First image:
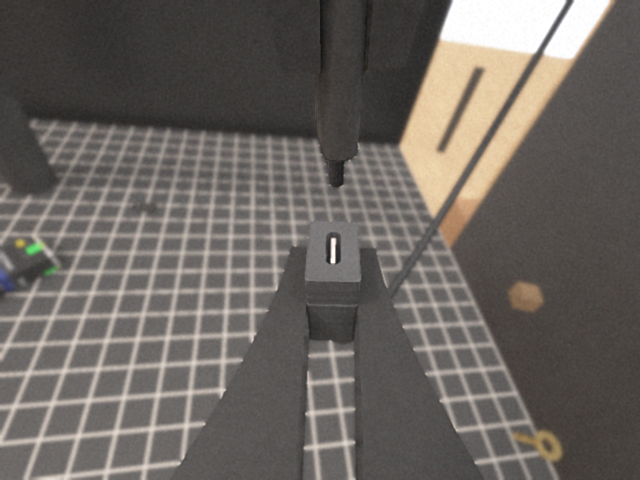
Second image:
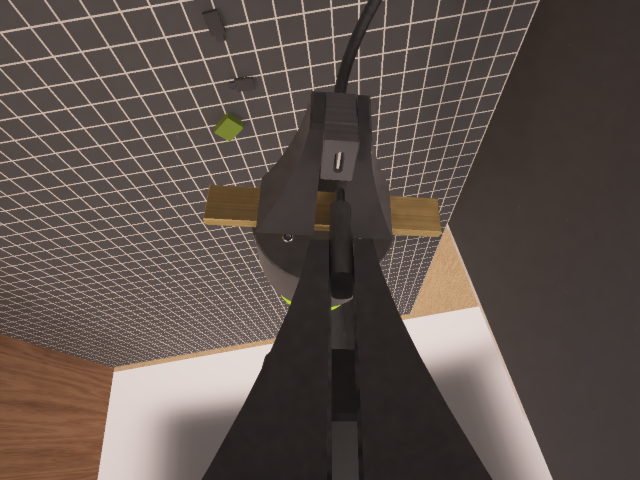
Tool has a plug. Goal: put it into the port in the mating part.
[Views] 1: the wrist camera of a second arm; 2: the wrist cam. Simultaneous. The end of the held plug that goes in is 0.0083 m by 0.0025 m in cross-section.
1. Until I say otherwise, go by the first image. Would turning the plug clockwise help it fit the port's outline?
Yes.
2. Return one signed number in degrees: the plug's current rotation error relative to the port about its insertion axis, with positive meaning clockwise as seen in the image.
-7
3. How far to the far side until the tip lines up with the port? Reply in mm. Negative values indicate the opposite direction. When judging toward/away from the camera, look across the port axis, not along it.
-2.4
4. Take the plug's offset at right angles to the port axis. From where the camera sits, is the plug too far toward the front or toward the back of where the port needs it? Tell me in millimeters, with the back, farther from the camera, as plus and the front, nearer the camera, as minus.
+2.4 mm
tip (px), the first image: (334, 173)
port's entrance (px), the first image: (333, 247)
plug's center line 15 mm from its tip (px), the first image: (335, 83)
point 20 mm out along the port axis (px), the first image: (334, 161)
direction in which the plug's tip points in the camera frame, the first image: [0.01, 0.68, 0.73]
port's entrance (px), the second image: (338, 162)
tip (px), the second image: (340, 197)
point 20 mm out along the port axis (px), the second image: (339, 214)
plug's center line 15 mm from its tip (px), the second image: (341, 242)
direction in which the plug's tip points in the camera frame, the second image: [0.01, -0.84, 0.54]
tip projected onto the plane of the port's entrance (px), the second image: (339, 156)
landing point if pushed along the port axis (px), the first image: (333, 238)
